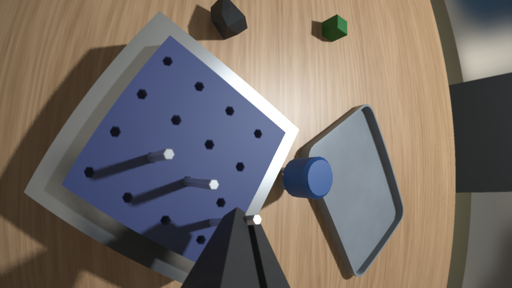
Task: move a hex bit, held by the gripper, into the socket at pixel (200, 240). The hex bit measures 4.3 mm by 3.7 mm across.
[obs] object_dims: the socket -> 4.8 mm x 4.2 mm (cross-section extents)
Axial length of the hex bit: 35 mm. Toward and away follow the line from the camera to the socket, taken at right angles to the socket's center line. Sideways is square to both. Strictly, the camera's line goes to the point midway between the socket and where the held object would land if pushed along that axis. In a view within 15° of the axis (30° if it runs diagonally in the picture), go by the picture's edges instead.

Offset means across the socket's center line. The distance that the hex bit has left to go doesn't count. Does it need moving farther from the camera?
No.
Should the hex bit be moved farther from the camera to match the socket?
No
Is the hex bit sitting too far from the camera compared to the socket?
Yes
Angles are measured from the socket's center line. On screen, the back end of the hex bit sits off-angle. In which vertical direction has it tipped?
Up
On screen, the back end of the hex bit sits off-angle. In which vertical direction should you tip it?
Down
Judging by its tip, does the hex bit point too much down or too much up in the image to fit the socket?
down
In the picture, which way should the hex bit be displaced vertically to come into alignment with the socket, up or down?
Down
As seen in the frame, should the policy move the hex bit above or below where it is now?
Below
